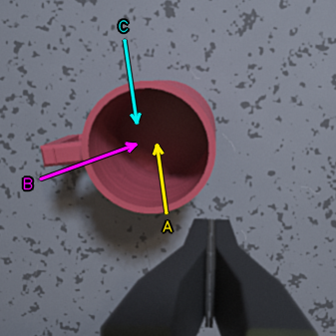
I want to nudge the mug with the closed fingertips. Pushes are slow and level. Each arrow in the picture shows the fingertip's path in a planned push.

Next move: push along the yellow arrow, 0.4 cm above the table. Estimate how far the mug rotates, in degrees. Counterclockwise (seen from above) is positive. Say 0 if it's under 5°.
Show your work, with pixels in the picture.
The push goes from (166, 213) to (157, 145).
In the picture, it goes mostly up.
The center of mass is at (150, 137). Projected to the push's height, it's at (157, 131).
The push's line passes through the center of mass.
Pushing up, through the center of mass, slides it with almost no turn.
Answer: 0
